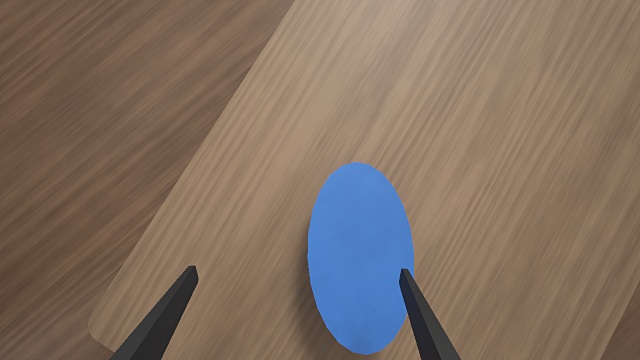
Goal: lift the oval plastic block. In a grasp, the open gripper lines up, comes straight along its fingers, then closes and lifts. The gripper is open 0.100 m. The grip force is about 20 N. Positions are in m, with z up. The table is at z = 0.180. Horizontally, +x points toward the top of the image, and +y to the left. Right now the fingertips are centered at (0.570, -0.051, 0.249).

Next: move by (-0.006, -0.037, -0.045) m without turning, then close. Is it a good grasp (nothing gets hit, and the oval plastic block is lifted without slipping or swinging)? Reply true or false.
true

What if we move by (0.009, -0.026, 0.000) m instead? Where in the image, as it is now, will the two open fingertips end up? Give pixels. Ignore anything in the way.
(249, 254) and (451, 256)

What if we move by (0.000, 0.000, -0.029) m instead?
(218, 259) and (385, 261)
